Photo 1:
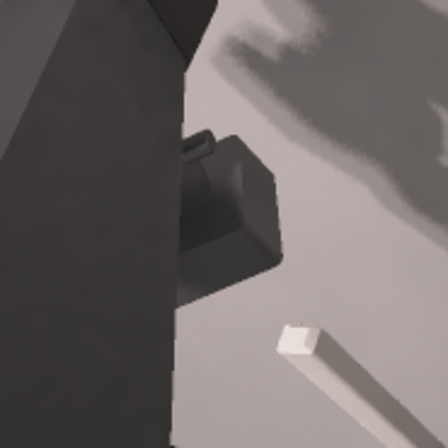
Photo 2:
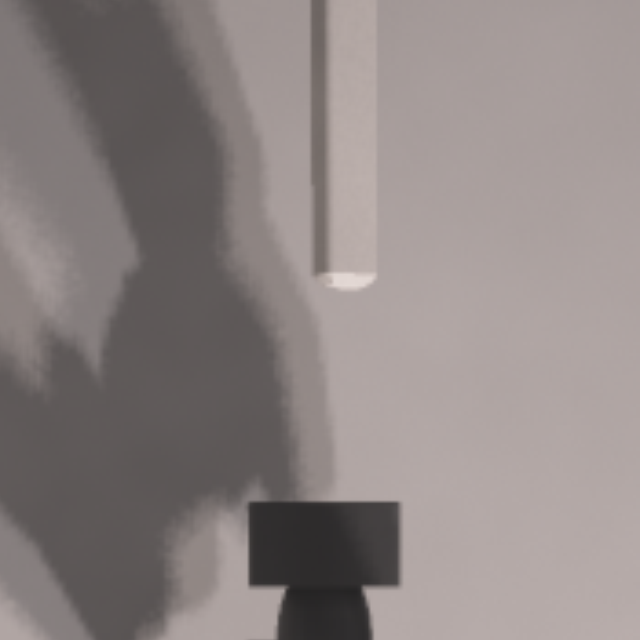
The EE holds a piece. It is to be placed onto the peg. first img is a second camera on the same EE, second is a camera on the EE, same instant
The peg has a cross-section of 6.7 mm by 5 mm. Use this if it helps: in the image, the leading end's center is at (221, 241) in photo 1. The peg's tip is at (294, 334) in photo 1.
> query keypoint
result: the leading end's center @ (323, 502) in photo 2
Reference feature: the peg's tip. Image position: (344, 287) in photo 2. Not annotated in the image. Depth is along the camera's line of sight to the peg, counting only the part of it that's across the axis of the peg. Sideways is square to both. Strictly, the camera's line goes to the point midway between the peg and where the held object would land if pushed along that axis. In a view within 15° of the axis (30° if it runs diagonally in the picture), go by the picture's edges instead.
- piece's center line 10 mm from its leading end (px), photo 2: (324, 585)
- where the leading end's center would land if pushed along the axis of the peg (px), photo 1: (310, 324)
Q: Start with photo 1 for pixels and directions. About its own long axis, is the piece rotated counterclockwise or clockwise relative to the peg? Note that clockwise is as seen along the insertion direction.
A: counterclockwise
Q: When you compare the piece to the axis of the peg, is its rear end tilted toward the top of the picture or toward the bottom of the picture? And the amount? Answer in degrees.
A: 0°
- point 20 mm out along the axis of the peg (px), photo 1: (224, 270)
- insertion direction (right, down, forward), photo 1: [0.38, 0.62, 0.69]
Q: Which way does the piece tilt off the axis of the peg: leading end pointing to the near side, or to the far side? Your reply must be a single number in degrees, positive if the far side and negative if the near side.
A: 1
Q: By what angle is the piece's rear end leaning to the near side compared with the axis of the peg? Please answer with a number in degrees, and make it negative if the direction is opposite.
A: 1
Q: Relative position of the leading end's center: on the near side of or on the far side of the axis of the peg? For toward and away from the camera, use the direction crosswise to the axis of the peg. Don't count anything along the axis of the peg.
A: near side
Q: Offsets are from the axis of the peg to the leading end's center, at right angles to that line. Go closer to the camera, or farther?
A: Farther.
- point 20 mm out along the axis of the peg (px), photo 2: (345, 459)
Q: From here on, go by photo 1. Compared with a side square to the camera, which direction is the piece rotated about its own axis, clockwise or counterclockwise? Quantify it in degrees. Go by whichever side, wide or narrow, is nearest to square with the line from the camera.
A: 32° clockwise
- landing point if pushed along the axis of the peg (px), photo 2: (322, 287)
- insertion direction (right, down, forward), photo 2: [-0.01, -0.99, -0.14]
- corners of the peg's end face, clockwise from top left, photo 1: (285, 325), (310, 326), (304, 344), (279, 342)
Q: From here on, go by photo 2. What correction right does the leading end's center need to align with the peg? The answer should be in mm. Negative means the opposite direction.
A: 2.7
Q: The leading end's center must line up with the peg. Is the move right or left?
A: right
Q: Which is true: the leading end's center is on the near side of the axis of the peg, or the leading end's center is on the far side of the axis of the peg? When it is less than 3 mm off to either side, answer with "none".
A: none
